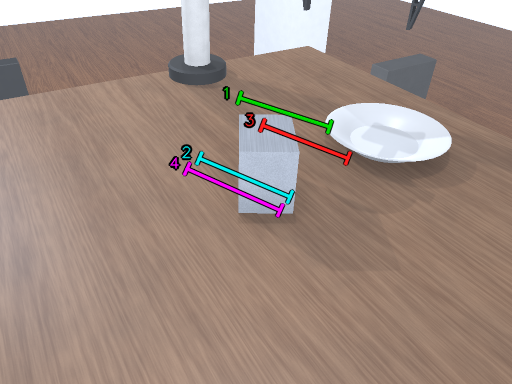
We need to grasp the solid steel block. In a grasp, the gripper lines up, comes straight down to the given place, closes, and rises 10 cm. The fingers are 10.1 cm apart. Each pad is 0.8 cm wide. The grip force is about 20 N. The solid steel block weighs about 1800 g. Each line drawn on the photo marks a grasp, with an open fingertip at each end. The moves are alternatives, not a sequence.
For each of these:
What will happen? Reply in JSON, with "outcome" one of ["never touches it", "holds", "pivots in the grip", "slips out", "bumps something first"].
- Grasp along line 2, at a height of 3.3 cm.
{"outcome": "slips out"}
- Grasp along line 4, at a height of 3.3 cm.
{"outcome": "never touches it"}
